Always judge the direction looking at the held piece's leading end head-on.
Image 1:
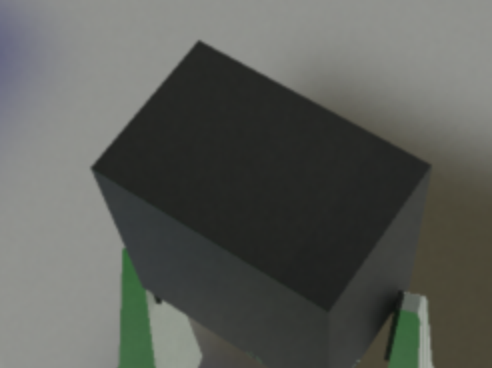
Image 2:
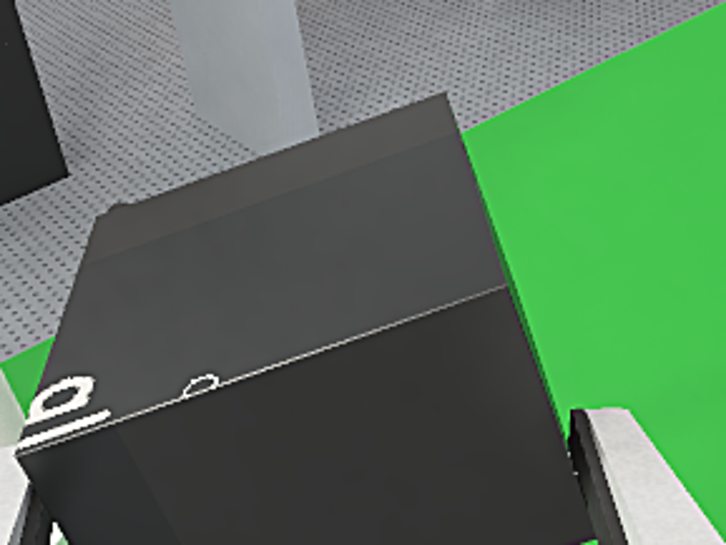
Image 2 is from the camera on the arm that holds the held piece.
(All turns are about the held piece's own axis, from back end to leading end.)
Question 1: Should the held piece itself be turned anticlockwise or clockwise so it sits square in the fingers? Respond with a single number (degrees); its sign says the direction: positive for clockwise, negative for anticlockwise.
-19
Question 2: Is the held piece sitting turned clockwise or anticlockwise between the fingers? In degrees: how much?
19 degrees clockwise
